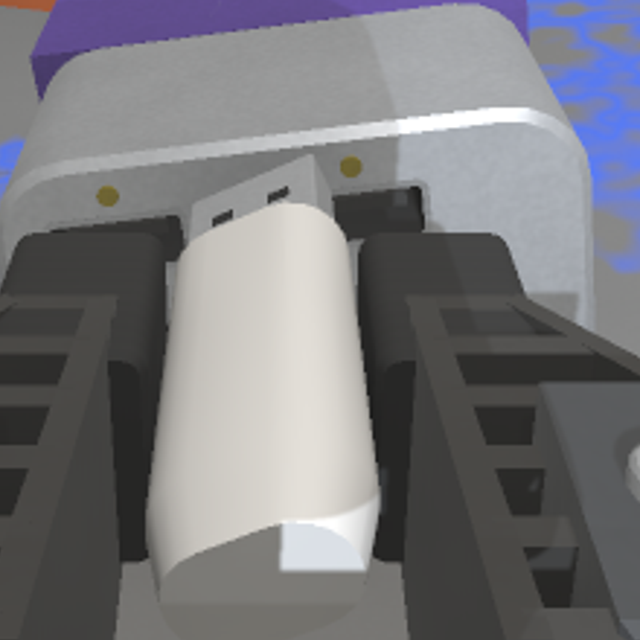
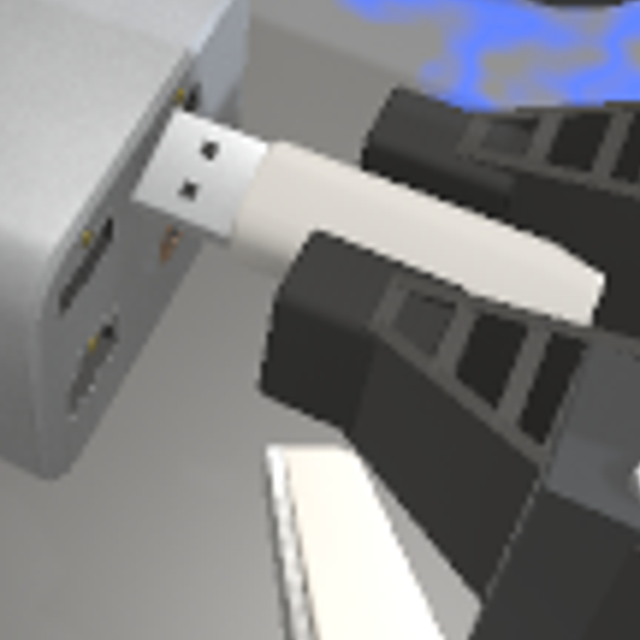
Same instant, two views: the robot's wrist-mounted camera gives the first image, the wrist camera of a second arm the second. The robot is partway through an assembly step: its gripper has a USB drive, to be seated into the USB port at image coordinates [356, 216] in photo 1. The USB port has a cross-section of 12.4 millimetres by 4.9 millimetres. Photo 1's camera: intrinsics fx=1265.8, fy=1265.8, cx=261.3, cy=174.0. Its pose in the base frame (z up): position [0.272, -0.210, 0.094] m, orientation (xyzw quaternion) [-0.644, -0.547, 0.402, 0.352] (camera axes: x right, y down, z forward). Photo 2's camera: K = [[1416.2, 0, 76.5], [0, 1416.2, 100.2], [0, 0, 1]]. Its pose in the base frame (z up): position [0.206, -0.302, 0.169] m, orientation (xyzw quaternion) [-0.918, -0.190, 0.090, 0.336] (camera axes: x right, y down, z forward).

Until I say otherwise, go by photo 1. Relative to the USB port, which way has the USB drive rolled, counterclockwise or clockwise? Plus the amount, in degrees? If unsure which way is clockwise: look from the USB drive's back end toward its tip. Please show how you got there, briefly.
Across its tip, its midline runs from [202, 222] to [322, 172]
Matched to the USB port, that would run from [196, 205] to [327, 190]
So it's rolled about 18° counterclockwise
Final answer: counterclockwise, 18 degrees

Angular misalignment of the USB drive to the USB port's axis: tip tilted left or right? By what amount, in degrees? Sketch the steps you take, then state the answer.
Tip at [261, 197]
30 mm back along its center line: [261, 392]
If it were straight, that would be at [261, 392]
The difference has a component of 0.0 px right
At about 14.45 px/mm, that's 0.0 / 14.45 = 0.0 mm
Its back end leans asin(0.0 / 30) = 0° that way
Final answer: 0 degrees

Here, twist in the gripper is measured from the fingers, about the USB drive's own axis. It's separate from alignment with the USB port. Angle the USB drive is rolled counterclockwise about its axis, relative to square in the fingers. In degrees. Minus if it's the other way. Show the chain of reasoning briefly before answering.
Across its tip, its midline runs from [202, 222] to [322, 172]
Square in the fingers, that would run from [195, 197] to [328, 197]
So it's rolled about 25° counterclockwise
Final answer: 25

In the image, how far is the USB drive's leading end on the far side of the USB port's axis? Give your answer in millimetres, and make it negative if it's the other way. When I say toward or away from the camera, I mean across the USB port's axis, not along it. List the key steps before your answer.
Photo 1: tip at [261, 197], USB port at [356, 216]
Photo 2: tip at [155, 159], USB port at [176, 126]
Let g be the gap along the axis, d the offset away from photo 1's camera, and s the offset to the right in photo 1
s ≈ -8.5 mm
In photo 1 it looks -2.9 mm out along the axis: 0.47 g + 0.88 d + 0.07 s = -2.9
In photo 2 it looks -0.8 mm out along the axis: 0.96 g + 0.21 d + 0.17 s = -0.8
Solving: g = 1.4 mm, d = -3.4 mm
Final answer: -3.4
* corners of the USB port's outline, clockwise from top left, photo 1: [287, 201], [421, 185], [425, 231], [293, 247]
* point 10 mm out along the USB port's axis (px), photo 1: [364, 270]
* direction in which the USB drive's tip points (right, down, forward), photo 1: [0.00, -0.43, 0.90]
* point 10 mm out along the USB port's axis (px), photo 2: [253, 156]
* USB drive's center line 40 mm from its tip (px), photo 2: [500, 297]
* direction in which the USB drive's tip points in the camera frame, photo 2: [-0.88, -0.34, 0.34]
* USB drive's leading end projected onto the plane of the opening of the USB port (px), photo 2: [144, 155]
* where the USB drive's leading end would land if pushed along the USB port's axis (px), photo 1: [261, 191]

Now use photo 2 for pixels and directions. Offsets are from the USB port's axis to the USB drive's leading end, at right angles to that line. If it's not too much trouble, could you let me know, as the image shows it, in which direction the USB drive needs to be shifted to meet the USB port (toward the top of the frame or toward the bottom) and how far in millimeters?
Toward the top of the frame, 4.5 mm

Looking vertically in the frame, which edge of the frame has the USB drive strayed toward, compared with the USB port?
The bottom edge
